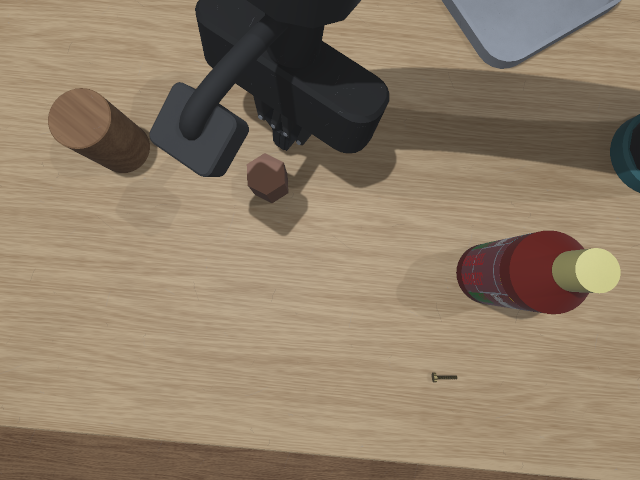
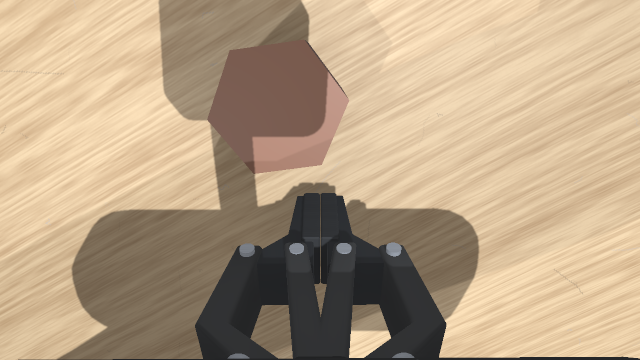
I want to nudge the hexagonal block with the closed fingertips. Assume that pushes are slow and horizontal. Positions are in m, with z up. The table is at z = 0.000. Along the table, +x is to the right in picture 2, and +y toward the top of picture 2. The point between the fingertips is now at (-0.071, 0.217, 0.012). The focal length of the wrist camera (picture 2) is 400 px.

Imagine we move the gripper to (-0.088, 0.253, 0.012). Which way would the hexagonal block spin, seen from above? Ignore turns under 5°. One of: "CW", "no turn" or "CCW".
CW

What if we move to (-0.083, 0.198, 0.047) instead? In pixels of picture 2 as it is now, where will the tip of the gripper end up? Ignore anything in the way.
(282, 313)

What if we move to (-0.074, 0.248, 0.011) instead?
(311, 137)

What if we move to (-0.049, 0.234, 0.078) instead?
(421, 261)
